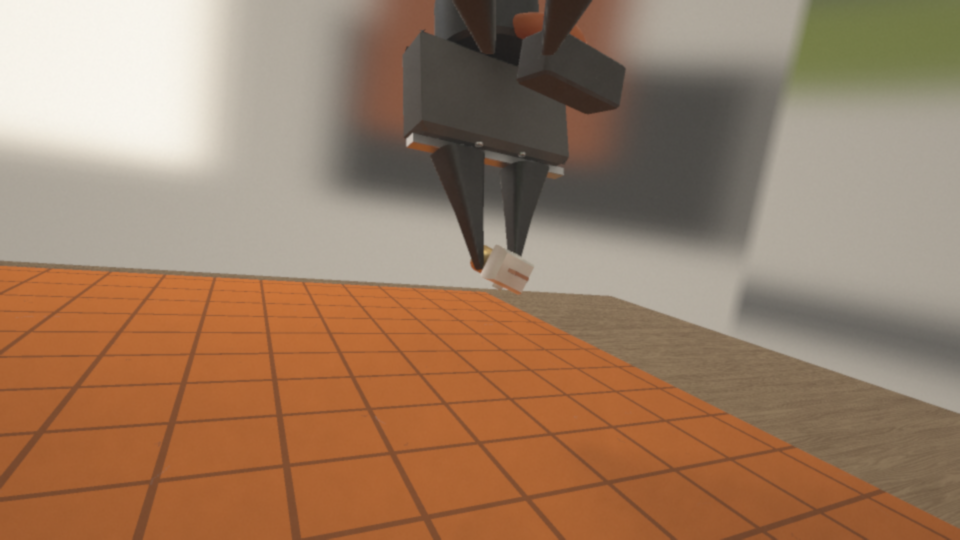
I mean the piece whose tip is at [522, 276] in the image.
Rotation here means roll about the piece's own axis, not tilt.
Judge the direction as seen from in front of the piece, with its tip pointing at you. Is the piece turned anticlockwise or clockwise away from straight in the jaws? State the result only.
Clockwise

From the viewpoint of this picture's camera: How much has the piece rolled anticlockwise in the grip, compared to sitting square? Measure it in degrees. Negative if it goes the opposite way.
-19

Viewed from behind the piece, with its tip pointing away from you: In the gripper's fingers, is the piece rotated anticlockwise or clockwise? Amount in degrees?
Anticlockwise, 19 degrees
